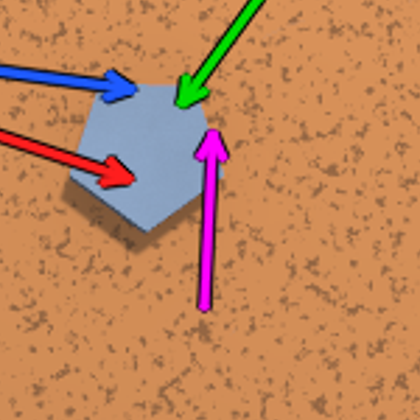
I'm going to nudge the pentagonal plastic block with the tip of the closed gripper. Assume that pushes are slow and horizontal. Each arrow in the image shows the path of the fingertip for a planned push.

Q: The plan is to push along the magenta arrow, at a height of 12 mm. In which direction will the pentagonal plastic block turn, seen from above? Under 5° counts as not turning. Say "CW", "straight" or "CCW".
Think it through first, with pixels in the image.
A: The push goes from [204, 307] to [212, 134].
In the image, it goes mostly up.
The center of mass is at [145, 152].
The push's line passes right of the center of mass.
Pushing up, right of the center of mass, turns it counterclockwise.
Answer: CCW
